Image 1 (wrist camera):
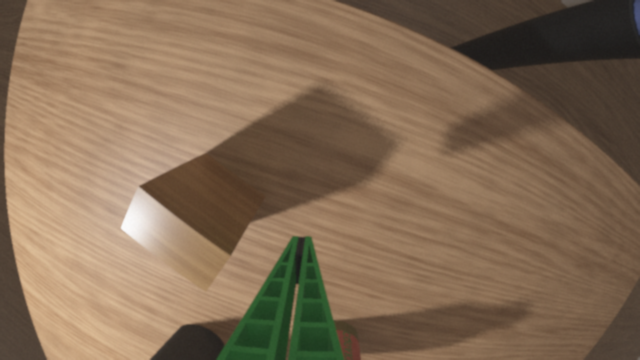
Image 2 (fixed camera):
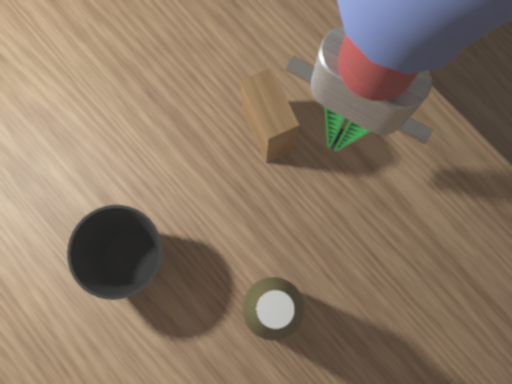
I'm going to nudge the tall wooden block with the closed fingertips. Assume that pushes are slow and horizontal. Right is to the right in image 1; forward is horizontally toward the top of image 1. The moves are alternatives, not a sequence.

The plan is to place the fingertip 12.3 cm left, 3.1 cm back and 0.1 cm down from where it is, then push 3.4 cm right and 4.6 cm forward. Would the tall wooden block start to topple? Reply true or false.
true

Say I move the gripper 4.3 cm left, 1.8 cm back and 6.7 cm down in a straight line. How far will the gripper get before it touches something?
About 5.2 cm

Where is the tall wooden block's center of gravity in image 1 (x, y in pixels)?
(203, 210)

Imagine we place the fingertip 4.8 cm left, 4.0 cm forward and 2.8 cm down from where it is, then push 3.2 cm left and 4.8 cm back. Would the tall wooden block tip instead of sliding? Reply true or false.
true

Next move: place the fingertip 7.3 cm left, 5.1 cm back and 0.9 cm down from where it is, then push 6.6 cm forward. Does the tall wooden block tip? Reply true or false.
true

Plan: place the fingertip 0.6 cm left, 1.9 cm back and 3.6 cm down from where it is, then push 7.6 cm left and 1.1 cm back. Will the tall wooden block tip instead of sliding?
No
